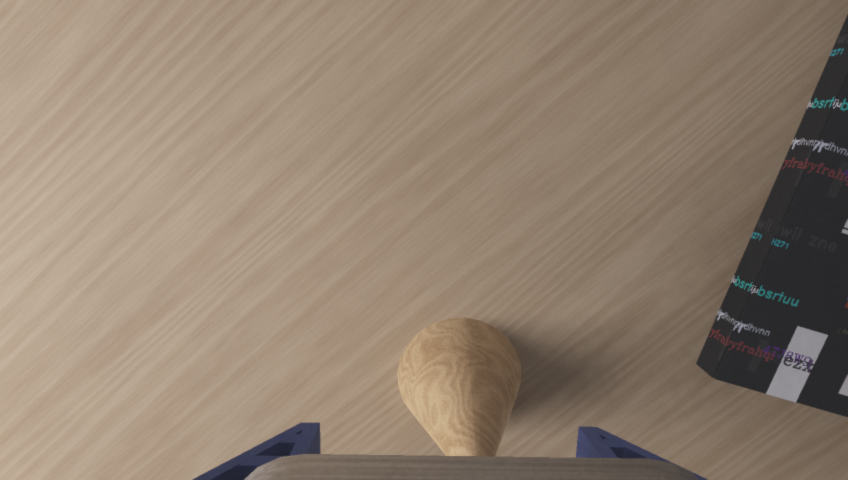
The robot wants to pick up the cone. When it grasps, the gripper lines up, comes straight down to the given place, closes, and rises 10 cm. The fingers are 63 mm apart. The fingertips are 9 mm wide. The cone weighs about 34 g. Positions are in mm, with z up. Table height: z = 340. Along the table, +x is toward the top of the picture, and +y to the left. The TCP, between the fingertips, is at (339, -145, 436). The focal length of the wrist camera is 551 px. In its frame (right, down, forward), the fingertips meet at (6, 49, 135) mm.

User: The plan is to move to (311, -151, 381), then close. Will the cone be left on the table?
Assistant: No.

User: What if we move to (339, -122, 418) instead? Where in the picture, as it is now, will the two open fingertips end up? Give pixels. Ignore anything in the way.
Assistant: (246, 403) and (474, 406)

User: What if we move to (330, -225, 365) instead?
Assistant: (567, 352) and (733, 355)

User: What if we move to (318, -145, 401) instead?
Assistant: (341, 437) and (541, 440)

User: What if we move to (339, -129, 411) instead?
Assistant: (279, 392) and (498, 395)
